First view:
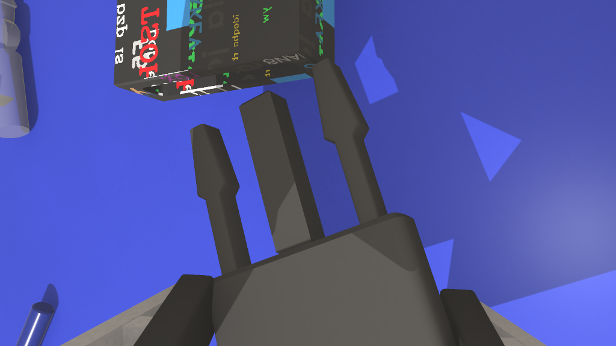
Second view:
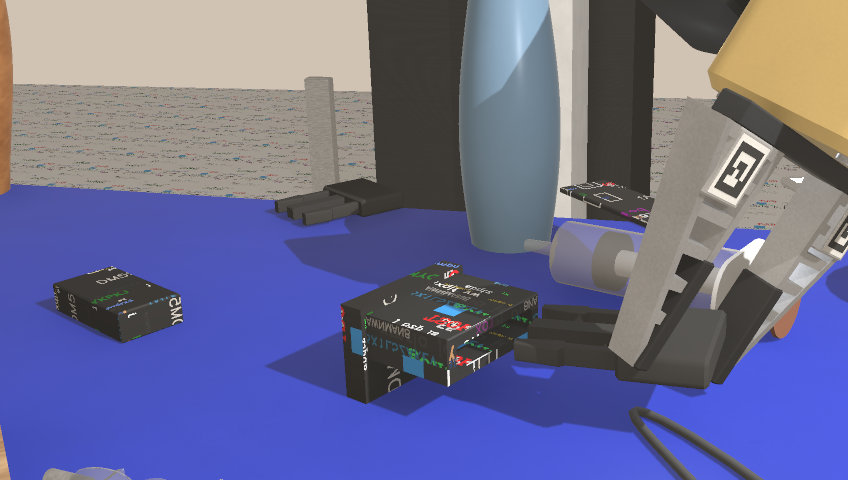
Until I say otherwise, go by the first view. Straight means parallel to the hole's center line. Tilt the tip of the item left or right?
Right
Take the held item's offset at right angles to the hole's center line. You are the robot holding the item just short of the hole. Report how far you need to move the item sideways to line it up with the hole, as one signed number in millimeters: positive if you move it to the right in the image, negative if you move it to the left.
-7.8 mm
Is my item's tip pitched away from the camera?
Yes.
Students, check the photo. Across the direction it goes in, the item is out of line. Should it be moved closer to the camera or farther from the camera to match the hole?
Farther
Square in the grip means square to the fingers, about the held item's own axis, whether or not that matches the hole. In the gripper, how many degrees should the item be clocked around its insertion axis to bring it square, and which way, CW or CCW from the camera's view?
27° CW
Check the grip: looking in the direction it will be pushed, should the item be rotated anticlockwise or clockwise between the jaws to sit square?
It should be rotated clockwise between the jaws.
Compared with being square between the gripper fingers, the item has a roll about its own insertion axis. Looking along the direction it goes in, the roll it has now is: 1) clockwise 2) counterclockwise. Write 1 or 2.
2
